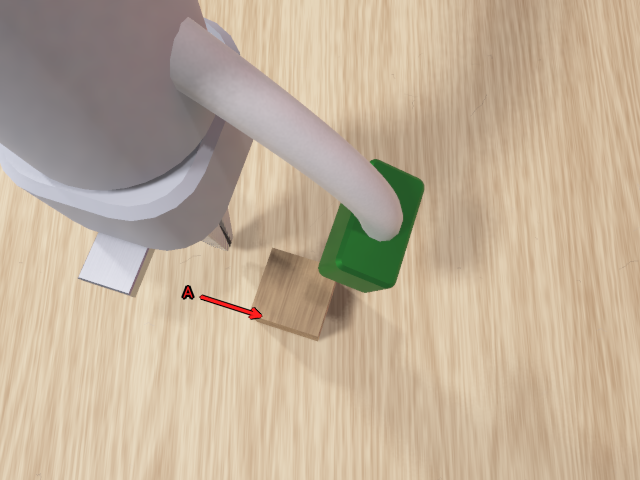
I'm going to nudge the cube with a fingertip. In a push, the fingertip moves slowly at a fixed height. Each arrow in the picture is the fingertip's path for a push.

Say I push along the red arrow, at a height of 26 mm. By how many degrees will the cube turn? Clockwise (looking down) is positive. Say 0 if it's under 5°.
-13
